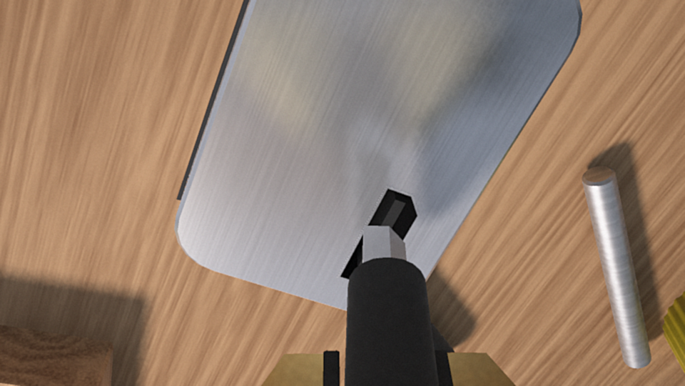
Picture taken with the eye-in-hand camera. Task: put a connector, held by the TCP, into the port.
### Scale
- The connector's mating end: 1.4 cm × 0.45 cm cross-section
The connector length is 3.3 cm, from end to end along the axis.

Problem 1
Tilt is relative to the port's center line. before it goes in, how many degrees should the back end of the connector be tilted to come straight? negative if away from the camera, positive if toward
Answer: -4°
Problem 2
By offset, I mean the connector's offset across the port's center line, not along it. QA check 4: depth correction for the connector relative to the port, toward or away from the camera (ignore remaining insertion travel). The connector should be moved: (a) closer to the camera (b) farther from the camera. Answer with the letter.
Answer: b
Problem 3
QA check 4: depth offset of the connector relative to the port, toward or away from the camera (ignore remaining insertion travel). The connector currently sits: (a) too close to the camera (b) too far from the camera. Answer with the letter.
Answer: a
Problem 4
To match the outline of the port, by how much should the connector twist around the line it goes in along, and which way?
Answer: Clockwise, 22°.
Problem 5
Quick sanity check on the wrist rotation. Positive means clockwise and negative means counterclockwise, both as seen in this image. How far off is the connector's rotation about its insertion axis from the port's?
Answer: -22°
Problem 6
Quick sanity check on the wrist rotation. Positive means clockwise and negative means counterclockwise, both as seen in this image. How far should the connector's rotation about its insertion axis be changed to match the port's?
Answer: 22°
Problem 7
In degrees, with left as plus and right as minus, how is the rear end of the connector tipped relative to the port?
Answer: +2°
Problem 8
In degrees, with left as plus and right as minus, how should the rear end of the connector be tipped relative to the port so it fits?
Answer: -2°
